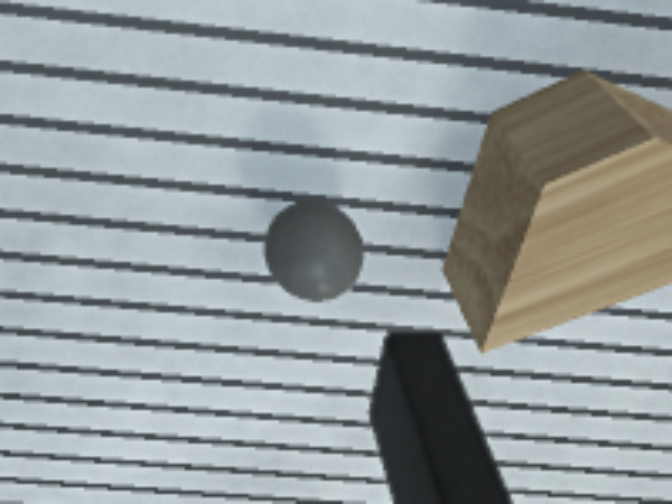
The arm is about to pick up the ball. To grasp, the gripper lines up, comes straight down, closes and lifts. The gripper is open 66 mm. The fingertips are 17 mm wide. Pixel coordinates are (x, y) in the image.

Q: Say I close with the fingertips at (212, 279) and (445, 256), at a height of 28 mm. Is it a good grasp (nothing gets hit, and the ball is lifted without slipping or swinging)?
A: No
